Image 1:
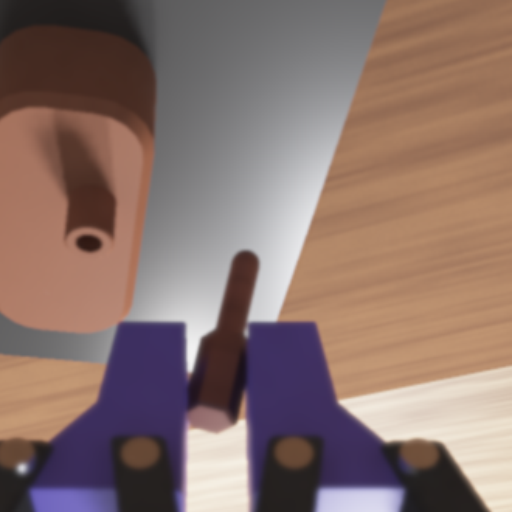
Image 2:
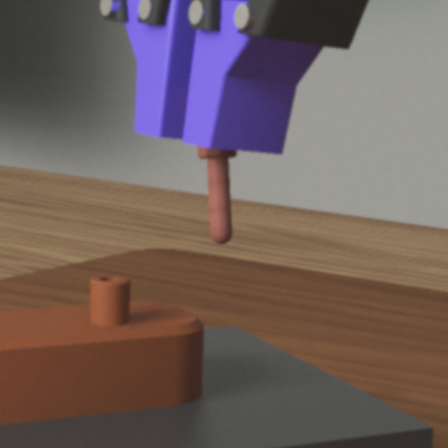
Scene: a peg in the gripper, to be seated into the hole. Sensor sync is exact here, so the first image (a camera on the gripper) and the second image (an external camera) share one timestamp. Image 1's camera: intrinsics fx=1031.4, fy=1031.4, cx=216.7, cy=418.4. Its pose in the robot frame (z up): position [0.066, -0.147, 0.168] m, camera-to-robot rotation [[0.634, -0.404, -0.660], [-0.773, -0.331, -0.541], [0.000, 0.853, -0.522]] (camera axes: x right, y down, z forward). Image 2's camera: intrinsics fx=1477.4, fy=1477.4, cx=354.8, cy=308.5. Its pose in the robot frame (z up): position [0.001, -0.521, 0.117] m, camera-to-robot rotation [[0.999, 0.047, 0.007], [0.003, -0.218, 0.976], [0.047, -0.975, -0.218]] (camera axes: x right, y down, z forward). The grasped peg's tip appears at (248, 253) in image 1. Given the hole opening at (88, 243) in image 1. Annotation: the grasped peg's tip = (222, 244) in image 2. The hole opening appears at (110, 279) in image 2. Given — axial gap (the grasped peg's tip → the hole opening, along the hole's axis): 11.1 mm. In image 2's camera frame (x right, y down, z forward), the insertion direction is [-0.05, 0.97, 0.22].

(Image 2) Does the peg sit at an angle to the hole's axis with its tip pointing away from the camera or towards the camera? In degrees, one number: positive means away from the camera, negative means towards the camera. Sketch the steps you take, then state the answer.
If it were straight, the peg would be seen about 80° from end-on
It's seen about 90° from end-on
Its rear end leans 90 - 80 = 10° away from the camera, so its tip points towards the camera
So: -10

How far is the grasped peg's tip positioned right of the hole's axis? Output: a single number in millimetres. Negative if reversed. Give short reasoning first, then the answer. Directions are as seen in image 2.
Tip at (222, 244), hole at (110, 279)
Gap along the axis ≈ 11.1 mm
Pushed straight in, it lands at (220, 298)
Its miss has a component of 110.4 px right
Scale that way ≈ 4.86 px/mm
Offset = 110.4 / 4.86 = 22.7 mm
So: 22.7

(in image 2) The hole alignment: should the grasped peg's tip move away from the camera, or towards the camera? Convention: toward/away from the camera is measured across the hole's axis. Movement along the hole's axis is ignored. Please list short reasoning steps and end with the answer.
Image 2: tip at (222, 244), hole at (110, 279)
Image 1: tip at (248, 253), hole at (88, 243)
Let g be the gap along the axis, d the offset away from image 2's camera, and s the offset to the right in image 2
s ≈ 22.7 mm
In image 2 it looks 7.3 mm out along the axis: 0.98 g + 0.2 d - 0.01 s = 7.3
In image 1 it looks 24.2 mm across the axis (right is positive): -0.92 d + 0.39 s = 24.2
Solving: g = 11.1 mm, d = -16.7 mm
So: away

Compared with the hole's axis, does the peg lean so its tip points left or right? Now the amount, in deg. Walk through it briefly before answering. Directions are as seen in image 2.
Tip at (222, 244)
10 mm back along its center line: (219, 194)
If it were straight, that would be at (223, 195)
The difference has a component of 3.5 px left
At about 5.0 px/mm, that's 3.5 / 5.0 = 0.7 mm
Its rear end leans asin(0.7 / 10) = 4° that way, so its tip points right
So: 4° right

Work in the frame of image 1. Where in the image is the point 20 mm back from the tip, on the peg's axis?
(223, 356)

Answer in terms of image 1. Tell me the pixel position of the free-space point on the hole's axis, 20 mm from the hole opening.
(80, 340)

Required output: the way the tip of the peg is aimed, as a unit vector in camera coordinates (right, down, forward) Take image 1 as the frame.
[0.19, -0.82, 0.54]

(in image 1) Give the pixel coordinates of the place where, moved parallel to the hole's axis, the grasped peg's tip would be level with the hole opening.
(247, 200)
